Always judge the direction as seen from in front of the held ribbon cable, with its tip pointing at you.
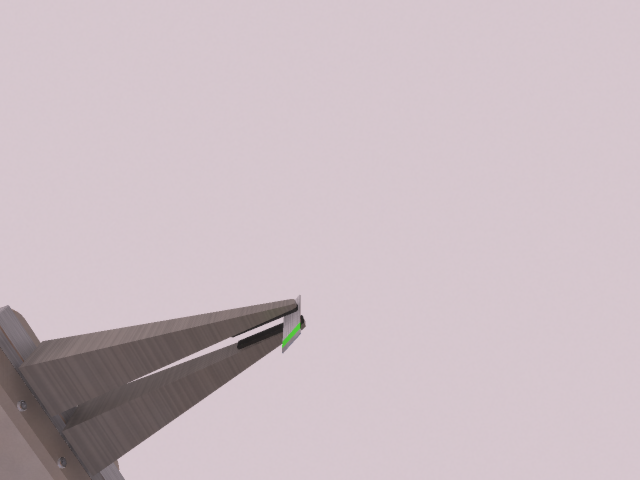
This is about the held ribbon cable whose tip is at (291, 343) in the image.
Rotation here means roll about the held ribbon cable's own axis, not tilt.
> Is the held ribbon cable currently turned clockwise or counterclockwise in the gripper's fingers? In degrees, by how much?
27° counterclockwise

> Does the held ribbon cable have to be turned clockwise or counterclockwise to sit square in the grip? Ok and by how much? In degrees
27° clockwise
